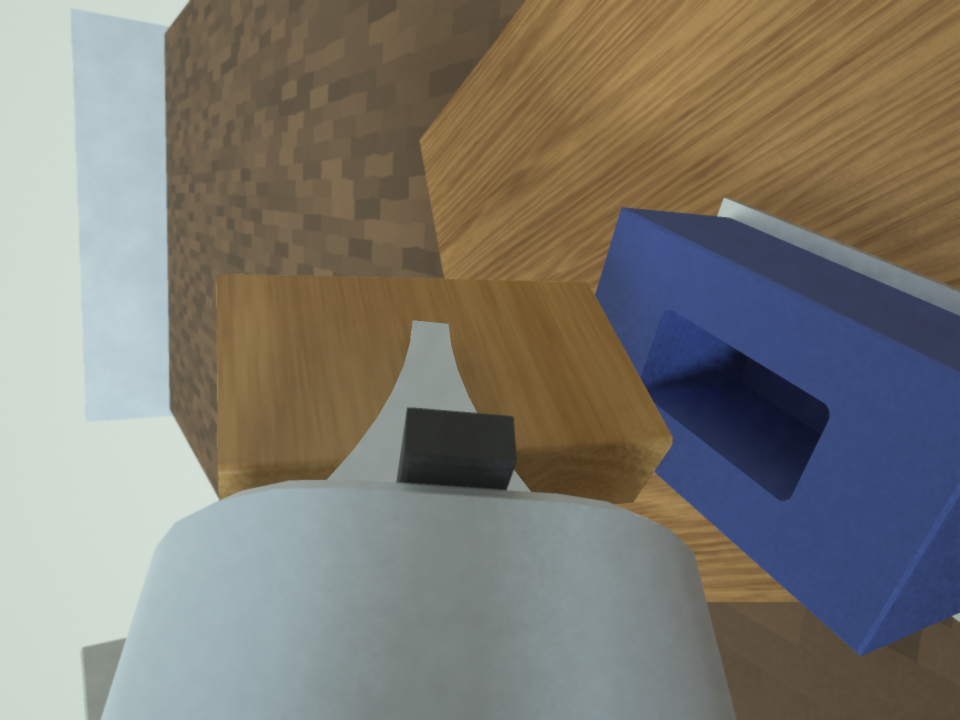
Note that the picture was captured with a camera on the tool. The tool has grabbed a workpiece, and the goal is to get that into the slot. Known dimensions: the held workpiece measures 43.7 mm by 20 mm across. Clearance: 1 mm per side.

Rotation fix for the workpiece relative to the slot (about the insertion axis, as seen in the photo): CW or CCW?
CCW
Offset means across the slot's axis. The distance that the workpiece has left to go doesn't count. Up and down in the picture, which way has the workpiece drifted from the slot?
Up
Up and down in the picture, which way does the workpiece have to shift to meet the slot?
Down
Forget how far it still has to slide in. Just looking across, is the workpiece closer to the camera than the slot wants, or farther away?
farther away
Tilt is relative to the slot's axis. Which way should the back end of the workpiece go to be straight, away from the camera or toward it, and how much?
Toward the camera, 10.8 degrees.
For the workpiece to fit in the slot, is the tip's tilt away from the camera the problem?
No
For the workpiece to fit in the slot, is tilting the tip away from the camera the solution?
Yes
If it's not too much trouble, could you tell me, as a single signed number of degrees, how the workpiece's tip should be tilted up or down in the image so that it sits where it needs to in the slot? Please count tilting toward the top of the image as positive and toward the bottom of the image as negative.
+2.3°
